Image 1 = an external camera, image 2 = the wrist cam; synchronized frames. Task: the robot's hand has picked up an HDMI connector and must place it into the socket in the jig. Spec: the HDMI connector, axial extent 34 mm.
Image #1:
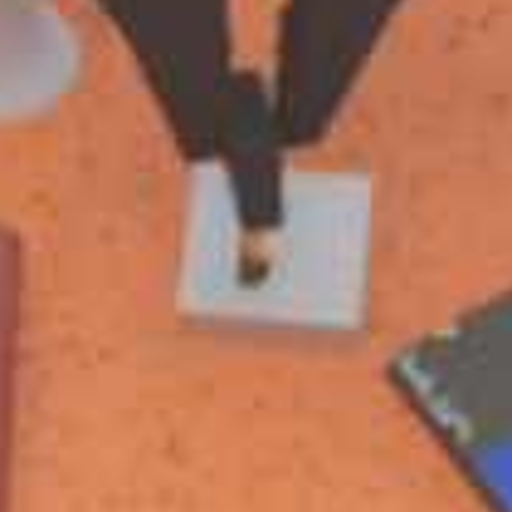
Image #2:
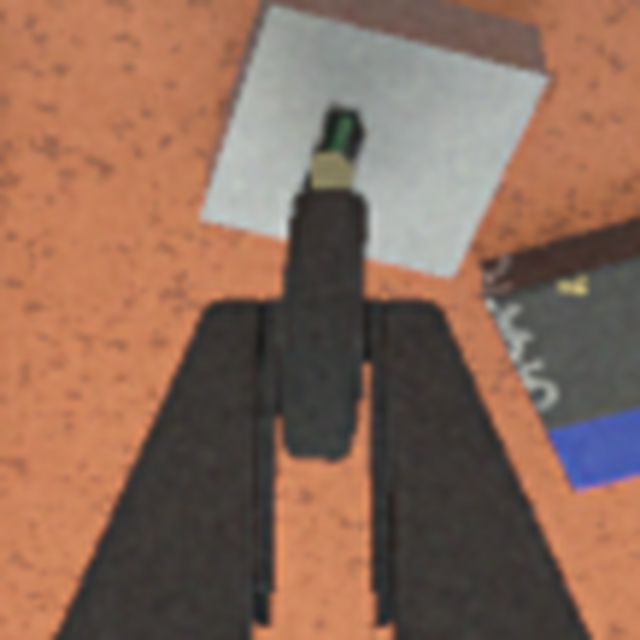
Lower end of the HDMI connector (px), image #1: [256, 228]
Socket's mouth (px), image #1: [256, 252]
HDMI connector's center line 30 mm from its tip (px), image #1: [249, 115]
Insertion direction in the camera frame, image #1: [0.07, 0.51, 0.86]
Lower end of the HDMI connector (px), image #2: [333, 204]
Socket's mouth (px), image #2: [334, 159]
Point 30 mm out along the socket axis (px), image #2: [331, 343]
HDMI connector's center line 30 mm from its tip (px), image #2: [319, 380]
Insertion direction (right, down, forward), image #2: [0.02, -0.65, 0.76]
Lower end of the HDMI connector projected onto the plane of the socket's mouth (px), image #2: [334, 160]
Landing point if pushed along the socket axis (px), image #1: [256, 253]
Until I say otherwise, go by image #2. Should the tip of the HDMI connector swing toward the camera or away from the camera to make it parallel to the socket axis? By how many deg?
Toward, 5°
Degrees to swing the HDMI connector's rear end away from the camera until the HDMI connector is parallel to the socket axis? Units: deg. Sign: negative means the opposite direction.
5
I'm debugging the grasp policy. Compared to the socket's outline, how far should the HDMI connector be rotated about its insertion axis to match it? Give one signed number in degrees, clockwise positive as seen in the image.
17°
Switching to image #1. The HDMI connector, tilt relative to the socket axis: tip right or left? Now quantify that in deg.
Right, 3°
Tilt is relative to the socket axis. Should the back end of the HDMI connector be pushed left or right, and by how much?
Right, 3°
